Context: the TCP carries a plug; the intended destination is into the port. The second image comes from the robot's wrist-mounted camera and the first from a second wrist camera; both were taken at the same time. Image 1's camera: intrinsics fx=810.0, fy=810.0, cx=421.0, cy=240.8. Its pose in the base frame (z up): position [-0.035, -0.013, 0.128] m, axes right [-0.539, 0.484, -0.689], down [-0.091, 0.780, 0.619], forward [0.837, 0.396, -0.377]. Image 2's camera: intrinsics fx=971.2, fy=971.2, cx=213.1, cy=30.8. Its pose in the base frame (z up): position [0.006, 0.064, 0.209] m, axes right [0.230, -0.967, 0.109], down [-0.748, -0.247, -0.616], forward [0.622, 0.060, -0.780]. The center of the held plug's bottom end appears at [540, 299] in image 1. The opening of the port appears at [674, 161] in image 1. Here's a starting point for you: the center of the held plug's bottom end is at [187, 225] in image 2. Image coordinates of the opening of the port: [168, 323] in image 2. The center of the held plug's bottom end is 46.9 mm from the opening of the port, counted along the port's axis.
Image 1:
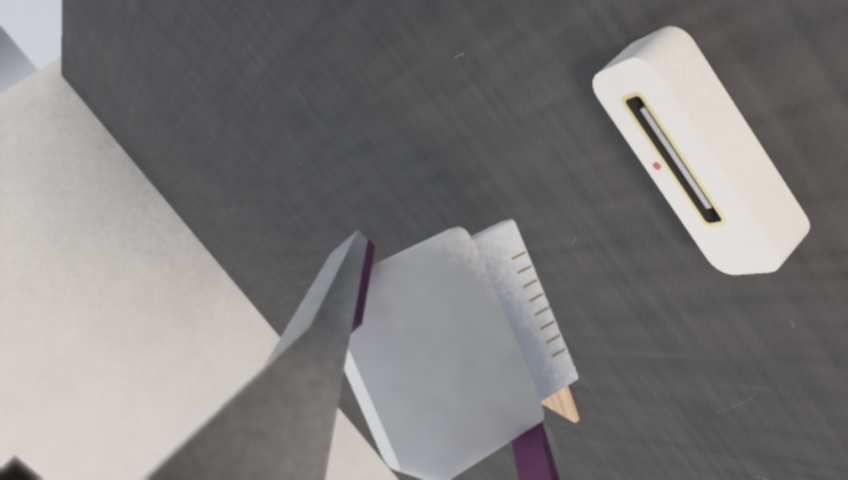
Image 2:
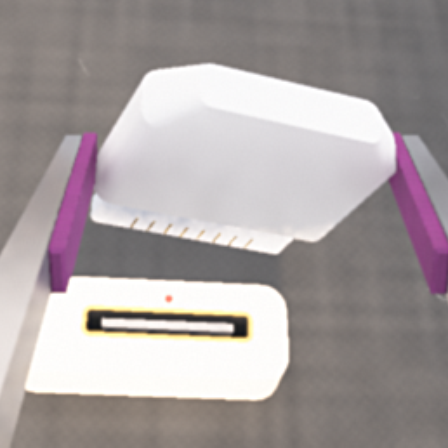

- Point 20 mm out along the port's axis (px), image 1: [619, 216]
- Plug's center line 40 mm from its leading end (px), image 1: [367, 395]
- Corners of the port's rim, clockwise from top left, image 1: [623, 100], [639, 94], [723, 221], [706, 223]
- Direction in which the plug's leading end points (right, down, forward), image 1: [0.82, -0.38, 0.43]
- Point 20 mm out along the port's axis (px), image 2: [175, 284]
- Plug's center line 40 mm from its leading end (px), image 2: [289, 107]
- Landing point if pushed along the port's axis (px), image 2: [168, 329]
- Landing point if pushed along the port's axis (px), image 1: [677, 160]
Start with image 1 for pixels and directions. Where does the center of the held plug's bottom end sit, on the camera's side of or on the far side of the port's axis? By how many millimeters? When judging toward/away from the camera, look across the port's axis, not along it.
Camera's side, 1.1 mm
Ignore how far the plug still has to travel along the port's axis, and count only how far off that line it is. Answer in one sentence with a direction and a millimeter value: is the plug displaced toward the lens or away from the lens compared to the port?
It is displaced 1.1 mm toward the lens.
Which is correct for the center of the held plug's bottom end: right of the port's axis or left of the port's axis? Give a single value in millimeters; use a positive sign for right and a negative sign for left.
0.4
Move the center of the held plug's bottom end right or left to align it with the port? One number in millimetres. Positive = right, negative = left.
-0.4
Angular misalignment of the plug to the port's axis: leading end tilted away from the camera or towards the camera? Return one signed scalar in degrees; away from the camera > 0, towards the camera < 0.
6.9
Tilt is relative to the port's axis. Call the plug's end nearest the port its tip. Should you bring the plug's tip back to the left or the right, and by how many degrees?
The left, 14.2°
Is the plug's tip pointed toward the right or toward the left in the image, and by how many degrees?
Toward the right, 14.2°
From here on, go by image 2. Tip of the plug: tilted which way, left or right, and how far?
15.7° to the left
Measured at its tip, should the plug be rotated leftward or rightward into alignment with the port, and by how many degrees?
Rightward, 15.7°
